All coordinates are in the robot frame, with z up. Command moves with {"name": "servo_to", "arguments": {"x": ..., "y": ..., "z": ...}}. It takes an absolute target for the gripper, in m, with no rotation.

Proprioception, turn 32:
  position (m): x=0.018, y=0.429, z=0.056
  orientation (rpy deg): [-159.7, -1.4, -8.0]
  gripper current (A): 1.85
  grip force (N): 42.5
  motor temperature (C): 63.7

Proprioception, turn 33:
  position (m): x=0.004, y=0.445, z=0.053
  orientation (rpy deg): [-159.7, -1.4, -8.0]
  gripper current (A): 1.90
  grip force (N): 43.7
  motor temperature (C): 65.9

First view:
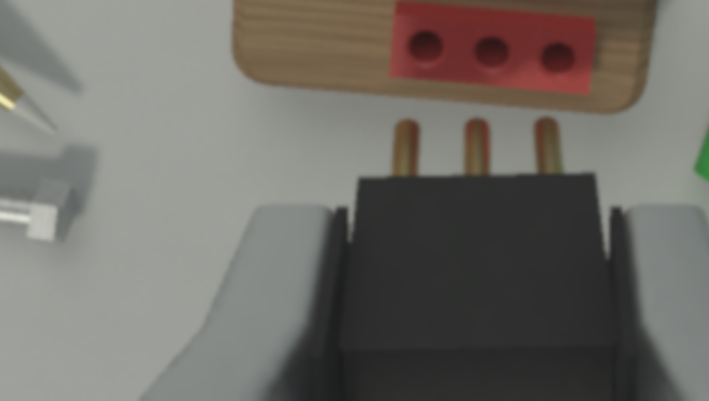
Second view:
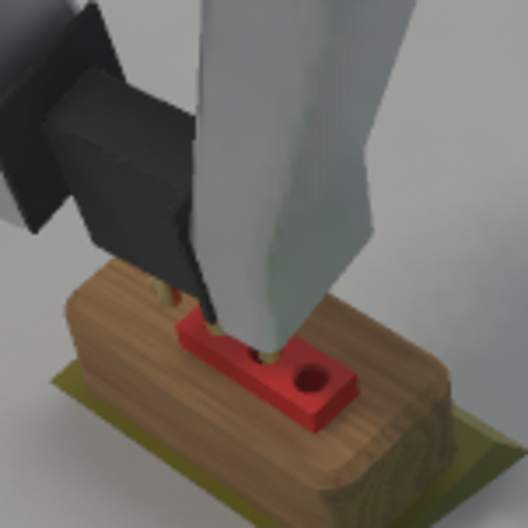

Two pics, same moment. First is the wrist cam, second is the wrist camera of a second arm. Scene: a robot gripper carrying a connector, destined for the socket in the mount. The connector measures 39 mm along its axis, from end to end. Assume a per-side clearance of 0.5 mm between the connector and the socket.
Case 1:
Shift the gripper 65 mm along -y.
{"name": "servo_to", "arguments": {"x": 0.004, "y": 0.380, "z": 0.053}}
